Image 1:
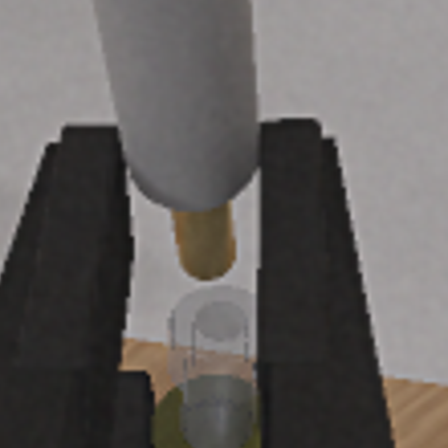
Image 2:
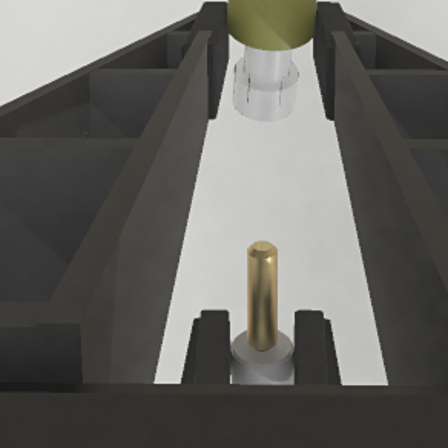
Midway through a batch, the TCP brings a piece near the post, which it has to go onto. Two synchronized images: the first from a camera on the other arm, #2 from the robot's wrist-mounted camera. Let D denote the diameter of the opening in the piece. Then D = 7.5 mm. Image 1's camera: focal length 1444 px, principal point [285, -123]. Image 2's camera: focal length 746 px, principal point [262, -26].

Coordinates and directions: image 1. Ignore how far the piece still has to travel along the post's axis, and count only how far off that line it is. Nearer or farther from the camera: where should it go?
nearer
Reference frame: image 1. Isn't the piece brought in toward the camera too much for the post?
No
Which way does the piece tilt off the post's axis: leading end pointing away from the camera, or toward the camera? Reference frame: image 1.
away
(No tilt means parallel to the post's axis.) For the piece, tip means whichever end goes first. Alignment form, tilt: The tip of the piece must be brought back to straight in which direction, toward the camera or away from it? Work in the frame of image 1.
The tip must be brought back 20° toward the camera.
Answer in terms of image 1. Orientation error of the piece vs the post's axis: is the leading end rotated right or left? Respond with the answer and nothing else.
right
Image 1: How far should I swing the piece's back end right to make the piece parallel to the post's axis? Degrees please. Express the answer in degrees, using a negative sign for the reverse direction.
7
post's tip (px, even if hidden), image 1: [208, 258]
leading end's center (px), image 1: [221, 320]
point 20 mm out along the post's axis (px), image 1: [217, 328]
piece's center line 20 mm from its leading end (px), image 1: [217, 420]
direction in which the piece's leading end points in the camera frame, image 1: [0.05, -0.88, -0.48]
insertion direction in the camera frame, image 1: [-0.02, -0.65, -0.76]
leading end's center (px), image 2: [263, 101]
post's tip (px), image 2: [262, 245]
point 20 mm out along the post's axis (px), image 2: [262, 161]
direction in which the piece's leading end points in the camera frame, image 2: [-0.07, 0.87, 0.49]
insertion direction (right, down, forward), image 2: [0.00, 0.99, 0.15]
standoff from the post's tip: 32 mm
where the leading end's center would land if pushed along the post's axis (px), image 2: [263, 232]
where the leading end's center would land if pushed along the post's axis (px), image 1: [206, 211]
